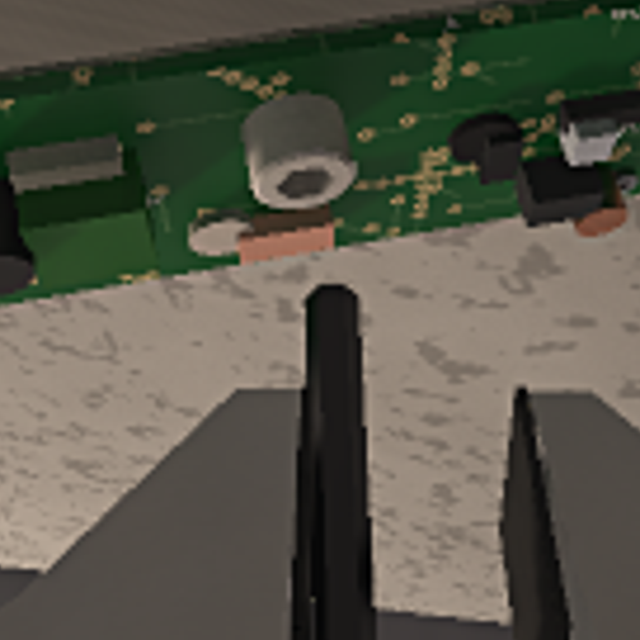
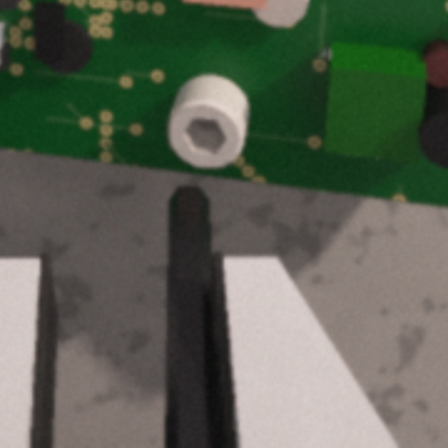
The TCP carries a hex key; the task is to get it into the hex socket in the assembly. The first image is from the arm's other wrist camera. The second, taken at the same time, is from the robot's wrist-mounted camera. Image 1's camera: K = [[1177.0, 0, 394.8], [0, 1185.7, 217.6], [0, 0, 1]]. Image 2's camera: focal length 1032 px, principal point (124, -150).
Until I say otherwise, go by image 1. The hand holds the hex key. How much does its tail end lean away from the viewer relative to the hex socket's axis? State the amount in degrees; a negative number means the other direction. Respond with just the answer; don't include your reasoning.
-4
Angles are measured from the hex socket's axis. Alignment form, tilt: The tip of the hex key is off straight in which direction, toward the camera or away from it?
The tip is off straight by 4° away from the camera.
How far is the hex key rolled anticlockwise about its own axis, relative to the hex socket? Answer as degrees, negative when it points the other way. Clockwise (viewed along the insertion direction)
2
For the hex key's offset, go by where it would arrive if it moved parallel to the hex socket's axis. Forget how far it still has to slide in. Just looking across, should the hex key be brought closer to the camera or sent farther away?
farther away
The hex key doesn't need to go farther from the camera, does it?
Yes, it does.
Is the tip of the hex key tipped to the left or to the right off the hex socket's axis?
right
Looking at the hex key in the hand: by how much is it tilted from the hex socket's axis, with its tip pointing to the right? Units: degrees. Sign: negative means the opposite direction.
9
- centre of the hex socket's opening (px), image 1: (305, 183)
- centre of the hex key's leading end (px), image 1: (331, 294)
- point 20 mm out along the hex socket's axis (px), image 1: (353, 398)
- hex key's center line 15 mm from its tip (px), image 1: (338, 471)
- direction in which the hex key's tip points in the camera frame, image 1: [-0.06, -0.84, 0.54]
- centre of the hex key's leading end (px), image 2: (189, 199)
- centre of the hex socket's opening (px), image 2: (204, 136)
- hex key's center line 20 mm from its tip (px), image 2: (191, 343)
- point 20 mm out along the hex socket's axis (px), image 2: (175, 243)
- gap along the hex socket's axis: 11 mm
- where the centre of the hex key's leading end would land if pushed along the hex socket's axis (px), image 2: (204, 142)
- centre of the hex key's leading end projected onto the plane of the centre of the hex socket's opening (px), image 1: (305, 178)
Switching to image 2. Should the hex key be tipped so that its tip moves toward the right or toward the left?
Its tip should move toward the right.
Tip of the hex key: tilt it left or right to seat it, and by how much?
Right by 10°
